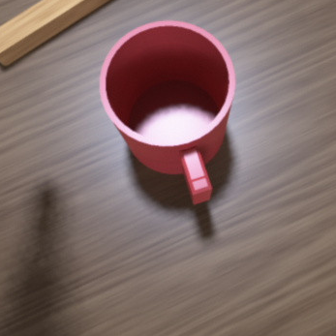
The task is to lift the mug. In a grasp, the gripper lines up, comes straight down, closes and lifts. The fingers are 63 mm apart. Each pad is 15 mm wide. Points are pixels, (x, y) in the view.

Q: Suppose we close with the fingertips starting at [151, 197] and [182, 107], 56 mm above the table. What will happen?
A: It's held firmly, and lifts cleanly.
